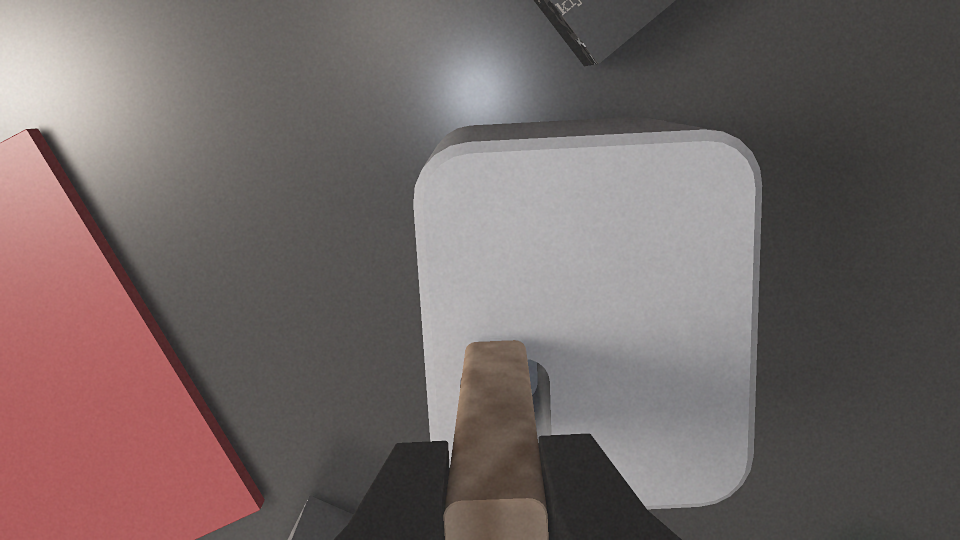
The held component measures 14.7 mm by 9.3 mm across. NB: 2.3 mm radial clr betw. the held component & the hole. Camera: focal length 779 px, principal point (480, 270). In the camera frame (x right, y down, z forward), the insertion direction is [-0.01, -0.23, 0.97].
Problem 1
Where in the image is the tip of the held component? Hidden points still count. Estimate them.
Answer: (497, 386)

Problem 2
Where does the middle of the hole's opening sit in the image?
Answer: (506, 418)

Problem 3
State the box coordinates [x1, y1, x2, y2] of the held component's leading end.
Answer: [464, 339, 529, 433]

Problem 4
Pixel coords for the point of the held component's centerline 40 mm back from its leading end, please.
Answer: (498, 518)

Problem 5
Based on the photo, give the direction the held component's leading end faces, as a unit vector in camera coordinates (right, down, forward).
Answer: [0.02, -0.19, 0.98]

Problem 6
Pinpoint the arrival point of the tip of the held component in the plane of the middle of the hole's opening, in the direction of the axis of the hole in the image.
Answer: (497, 383)

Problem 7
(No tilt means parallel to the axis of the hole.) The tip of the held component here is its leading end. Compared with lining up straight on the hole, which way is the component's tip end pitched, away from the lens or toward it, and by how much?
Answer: Away from the lens, 2.2°

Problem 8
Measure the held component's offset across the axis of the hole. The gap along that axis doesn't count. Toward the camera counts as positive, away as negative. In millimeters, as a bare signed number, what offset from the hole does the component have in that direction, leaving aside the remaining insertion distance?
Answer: 6

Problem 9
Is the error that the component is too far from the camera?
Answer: No

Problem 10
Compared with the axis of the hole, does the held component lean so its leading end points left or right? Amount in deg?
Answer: right, 1.3 degrees

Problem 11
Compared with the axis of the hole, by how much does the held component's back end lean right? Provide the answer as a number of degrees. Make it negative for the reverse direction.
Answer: -1.3
